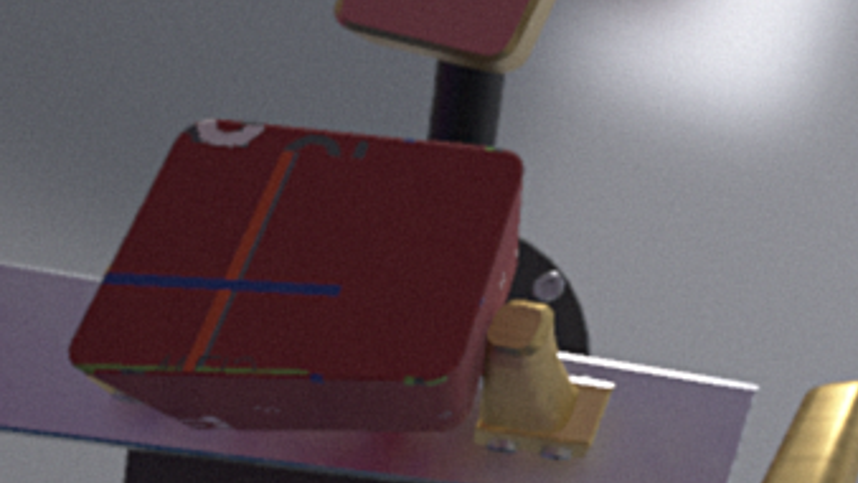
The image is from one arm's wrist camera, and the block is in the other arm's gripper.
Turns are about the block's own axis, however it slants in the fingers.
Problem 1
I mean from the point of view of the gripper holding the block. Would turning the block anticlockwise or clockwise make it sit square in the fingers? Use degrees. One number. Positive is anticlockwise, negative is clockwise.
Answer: 7
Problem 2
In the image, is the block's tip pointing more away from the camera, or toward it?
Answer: Toward
